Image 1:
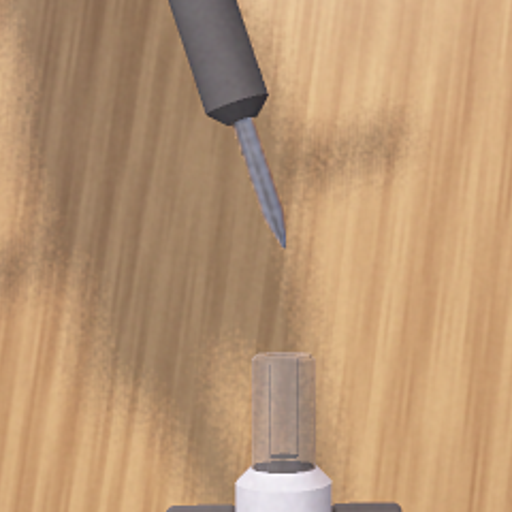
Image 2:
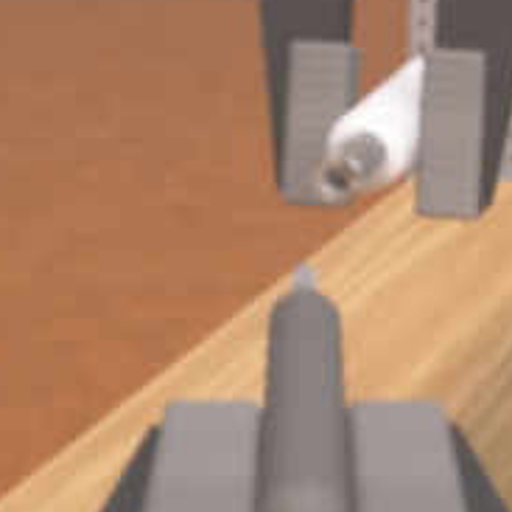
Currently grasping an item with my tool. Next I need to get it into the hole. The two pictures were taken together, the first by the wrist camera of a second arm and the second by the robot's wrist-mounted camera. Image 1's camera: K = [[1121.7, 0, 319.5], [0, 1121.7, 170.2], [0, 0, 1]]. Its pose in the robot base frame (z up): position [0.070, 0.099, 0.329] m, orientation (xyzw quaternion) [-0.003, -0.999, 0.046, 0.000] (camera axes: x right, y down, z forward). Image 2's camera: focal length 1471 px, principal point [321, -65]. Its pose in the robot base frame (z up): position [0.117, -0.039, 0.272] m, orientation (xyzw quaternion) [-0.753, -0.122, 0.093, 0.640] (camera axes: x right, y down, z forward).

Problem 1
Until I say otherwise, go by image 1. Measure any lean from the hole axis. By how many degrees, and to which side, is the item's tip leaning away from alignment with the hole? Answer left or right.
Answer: 18 degrees, right
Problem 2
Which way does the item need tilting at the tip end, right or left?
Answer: Left
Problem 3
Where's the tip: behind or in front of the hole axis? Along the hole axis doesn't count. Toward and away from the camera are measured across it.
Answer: behind
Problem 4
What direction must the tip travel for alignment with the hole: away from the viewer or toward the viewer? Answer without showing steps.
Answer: toward
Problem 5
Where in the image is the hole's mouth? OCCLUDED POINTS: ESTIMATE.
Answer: [283, 354]
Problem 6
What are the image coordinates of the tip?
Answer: [285, 248]
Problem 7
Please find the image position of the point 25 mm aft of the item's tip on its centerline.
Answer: [208, 18]
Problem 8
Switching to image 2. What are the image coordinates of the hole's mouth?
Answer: [335, 180]
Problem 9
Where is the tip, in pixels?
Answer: [304, 263]
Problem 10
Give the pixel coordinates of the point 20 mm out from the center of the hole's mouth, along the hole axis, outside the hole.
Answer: [274, 239]
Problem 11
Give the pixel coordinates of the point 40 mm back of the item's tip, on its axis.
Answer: [304, 453]
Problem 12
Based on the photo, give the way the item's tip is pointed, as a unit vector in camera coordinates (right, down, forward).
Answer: [-0.01, -0.13, 0.99]
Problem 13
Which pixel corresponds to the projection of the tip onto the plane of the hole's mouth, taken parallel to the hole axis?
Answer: [334, 232]
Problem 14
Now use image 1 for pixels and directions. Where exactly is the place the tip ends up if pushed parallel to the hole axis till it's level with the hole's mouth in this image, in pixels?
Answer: [285, 348]
